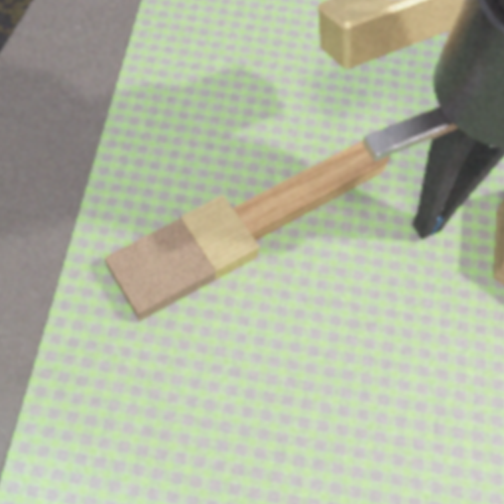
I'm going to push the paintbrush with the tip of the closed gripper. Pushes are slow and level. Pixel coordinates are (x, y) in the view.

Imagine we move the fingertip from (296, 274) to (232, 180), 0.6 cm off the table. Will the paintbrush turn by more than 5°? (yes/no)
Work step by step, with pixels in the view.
In the view, it goes mostly up.
The center of mass is at (240, 226).
The push's line passes right of the center of mass.
Pushing up, right of the center of mass, turns it counterclockwise.
Answer: yes
